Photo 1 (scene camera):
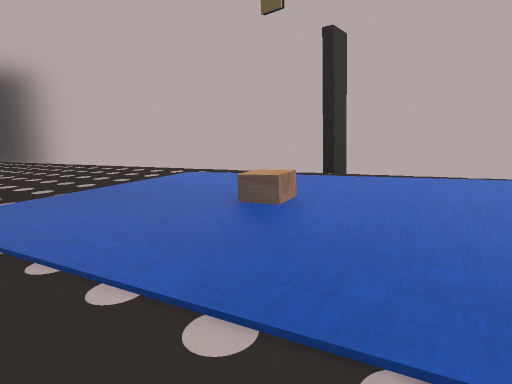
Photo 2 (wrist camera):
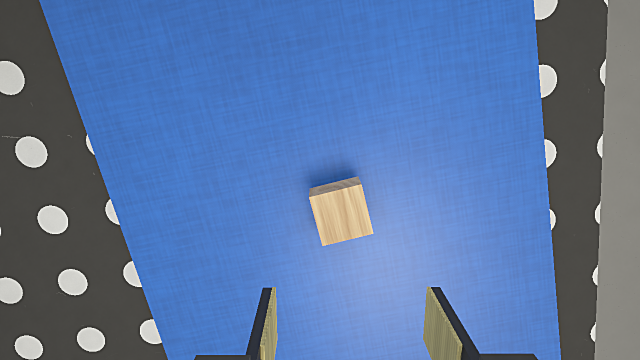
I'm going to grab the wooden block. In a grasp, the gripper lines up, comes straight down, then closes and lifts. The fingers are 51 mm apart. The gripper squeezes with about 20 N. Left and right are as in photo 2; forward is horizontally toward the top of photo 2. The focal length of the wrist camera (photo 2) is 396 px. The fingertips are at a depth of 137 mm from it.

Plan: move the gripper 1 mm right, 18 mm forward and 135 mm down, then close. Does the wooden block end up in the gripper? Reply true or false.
false
